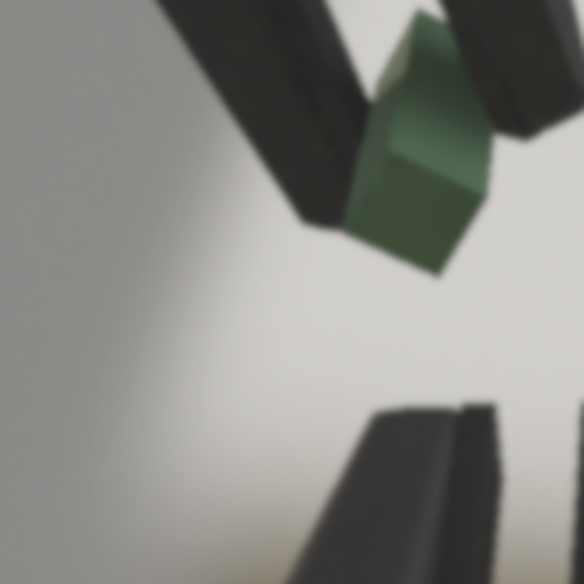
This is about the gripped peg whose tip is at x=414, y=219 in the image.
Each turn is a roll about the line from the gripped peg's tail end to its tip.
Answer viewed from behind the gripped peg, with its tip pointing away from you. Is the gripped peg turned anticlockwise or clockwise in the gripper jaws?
clockwise
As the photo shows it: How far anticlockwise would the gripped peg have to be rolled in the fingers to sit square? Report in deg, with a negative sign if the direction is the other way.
-31.6
